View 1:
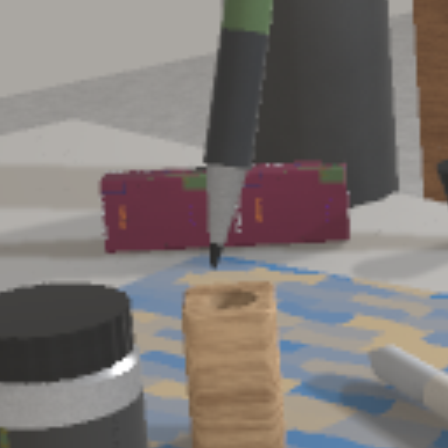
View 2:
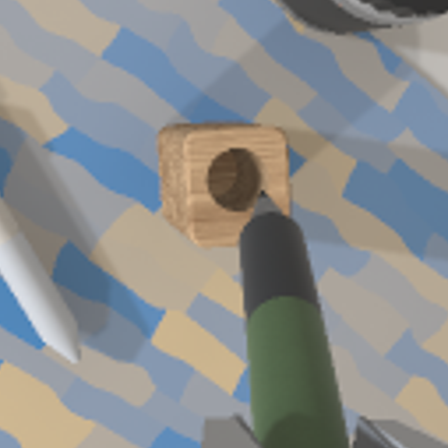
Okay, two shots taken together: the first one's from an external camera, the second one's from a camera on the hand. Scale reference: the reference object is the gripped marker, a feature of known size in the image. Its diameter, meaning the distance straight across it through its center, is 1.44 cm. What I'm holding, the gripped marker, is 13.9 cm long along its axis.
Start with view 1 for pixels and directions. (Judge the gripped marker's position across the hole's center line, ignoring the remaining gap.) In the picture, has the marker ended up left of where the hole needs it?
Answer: Yes
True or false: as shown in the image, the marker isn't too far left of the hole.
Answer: False
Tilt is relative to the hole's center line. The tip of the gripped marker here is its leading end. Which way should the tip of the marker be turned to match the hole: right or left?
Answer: Right
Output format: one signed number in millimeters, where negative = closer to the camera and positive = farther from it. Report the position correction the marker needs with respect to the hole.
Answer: -3.1
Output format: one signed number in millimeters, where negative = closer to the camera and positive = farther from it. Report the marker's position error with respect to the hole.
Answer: 3.1
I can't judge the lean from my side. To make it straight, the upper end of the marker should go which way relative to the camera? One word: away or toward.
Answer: toward
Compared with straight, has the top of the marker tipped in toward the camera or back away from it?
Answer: It has tipped 14.0 degrees back away from the camera.
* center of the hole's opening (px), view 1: [229, 299]
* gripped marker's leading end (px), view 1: [213, 269]
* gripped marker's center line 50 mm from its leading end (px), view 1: [235, 101]
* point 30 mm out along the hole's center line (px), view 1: [221, 200]
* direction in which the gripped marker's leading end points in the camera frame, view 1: [-0.13, 0.99, -0.06]
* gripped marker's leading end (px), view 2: [263, 193]
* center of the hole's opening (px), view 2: [238, 179]
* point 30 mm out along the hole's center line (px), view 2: [269, 191]
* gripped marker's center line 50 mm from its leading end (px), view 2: [278, 282]
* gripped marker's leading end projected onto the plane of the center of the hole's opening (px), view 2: [254, 190]
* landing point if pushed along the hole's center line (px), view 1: [215, 297]
